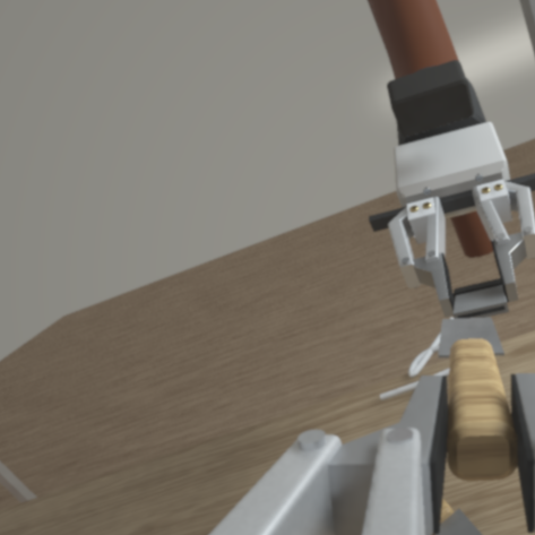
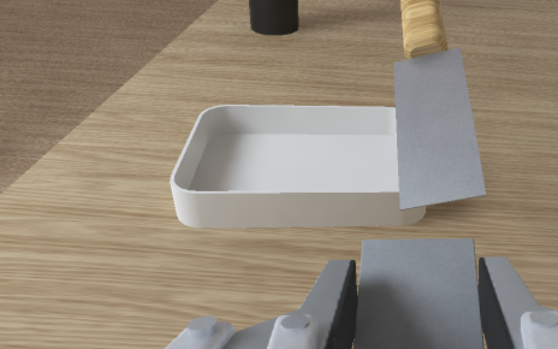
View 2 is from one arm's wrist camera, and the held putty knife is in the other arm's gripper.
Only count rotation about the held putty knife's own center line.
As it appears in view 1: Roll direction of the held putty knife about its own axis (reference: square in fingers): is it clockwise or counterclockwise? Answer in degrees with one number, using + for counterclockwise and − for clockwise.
0
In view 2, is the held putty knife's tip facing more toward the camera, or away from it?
toward
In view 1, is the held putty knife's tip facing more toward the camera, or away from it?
away
